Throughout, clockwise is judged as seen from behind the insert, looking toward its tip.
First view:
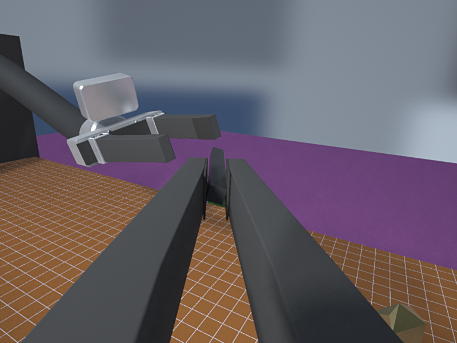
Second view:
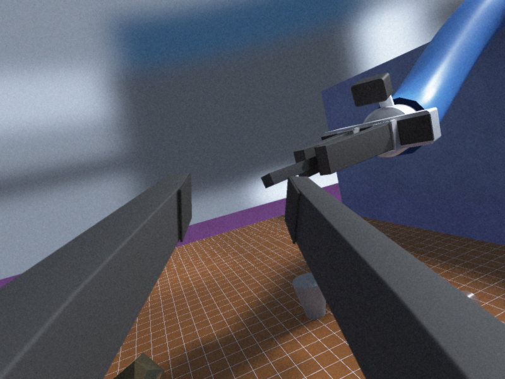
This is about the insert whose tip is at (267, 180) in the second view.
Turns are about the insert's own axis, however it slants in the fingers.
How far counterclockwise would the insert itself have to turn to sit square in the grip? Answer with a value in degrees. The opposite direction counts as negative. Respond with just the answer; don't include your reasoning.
+15
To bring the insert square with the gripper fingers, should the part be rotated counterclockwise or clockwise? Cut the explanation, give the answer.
counterclockwise
